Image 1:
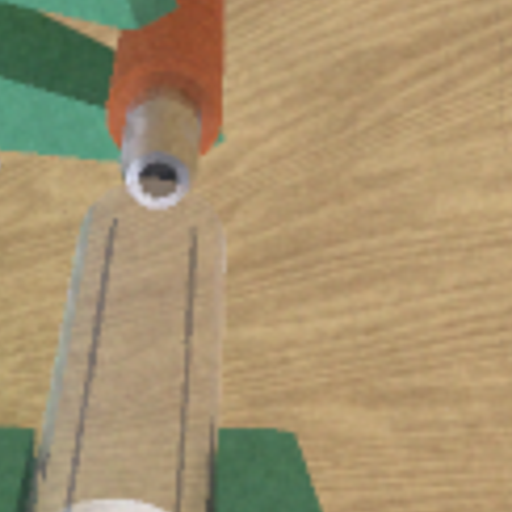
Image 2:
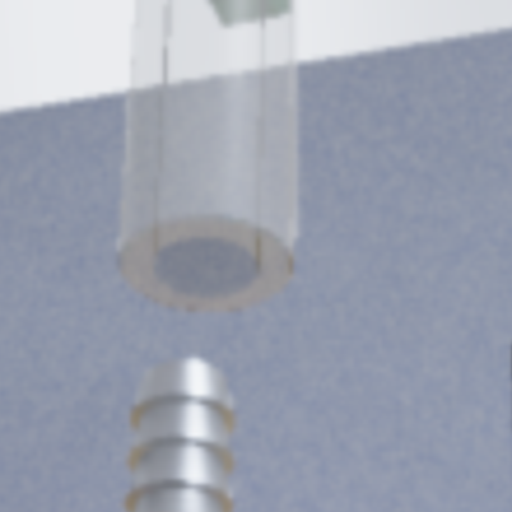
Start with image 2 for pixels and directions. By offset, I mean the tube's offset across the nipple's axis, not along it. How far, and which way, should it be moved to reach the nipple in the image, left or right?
1.3 mm left

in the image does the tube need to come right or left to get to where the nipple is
left

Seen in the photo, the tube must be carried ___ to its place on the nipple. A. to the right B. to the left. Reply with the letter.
B
